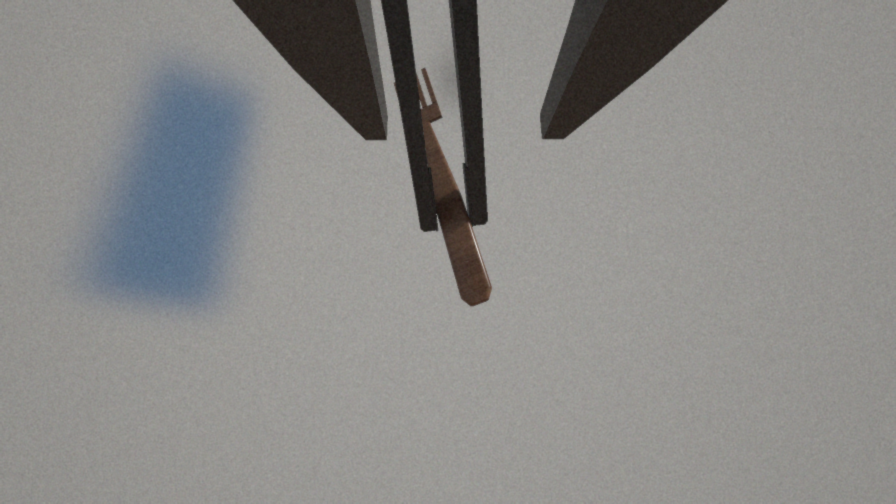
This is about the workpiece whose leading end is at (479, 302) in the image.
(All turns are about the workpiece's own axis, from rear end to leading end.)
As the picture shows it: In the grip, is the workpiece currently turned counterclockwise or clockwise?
Counterclockwise
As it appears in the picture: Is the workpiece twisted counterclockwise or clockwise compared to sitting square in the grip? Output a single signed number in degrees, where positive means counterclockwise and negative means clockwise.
+17
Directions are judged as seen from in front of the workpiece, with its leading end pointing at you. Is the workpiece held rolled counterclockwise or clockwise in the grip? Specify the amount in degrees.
Counterclockwise, 17 degrees
